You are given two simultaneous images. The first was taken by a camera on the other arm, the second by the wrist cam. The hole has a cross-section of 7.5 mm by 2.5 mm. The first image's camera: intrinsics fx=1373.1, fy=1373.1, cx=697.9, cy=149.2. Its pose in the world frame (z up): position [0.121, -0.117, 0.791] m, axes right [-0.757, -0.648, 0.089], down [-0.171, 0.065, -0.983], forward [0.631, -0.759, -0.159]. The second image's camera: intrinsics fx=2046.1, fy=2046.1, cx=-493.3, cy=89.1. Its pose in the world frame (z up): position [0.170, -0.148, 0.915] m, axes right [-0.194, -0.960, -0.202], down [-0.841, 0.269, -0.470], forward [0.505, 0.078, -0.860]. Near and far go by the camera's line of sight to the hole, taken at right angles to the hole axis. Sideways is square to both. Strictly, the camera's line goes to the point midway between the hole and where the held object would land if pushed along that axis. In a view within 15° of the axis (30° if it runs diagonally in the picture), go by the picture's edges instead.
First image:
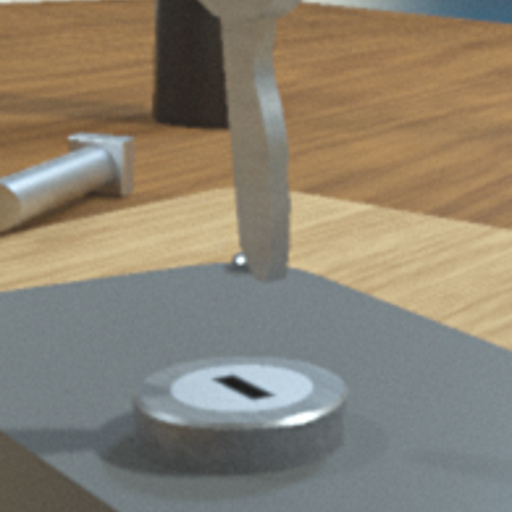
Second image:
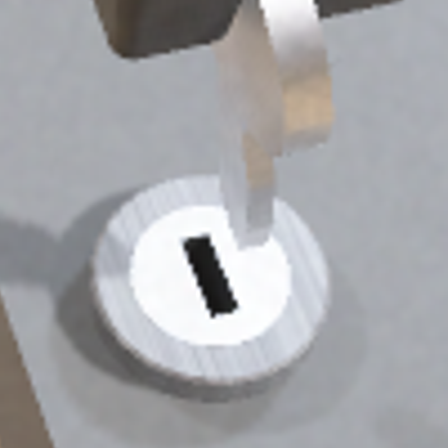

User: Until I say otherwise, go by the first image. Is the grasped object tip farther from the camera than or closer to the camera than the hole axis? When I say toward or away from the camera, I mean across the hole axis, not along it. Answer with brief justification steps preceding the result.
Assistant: The first image: tip at (270, 279), hole at (243, 387)
The second image: tip at (247, 237), hole at (209, 275)
Let g be the gap along the axis, d the offset away from the first image's camera, and s the offset to the right in the first image
s ≈ 2.1 mm
In the first image it looks 10.1 mm out along the axis: 0.94 g + 0.34 d = 10.1
In the second image it looks 3.7 mm out along the axis: 0.4 g + 0.92 d - 0.01 s = 3.7
Solving: g = 11.0 mm, d = -0.7 mm
=> closer
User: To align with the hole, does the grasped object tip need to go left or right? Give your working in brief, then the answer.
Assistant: Tip at (270, 279), hole at (243, 387)
Gap along the axis ≈ 11.1 mm
Pushed straight in, it lands at (266, 390)
Its miss has a component of 23.3 px right
Scale that way ≈ 10.88 px/mm
Offset = 23.3 / 10.88 = 2.1 mm
=> left
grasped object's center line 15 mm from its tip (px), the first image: (258, 123)
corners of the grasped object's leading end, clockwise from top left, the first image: (255, 279), (274, 275), (286, 278), (266, 283)
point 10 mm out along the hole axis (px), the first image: (246, 287)
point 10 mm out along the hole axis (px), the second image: (221, 227)
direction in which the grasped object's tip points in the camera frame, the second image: [0.29, 0.52, 0.81]
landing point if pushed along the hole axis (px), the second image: (233, 290)
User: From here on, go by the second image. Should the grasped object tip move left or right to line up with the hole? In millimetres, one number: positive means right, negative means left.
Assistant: -2.1
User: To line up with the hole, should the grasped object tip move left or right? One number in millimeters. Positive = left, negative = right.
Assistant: 2.1
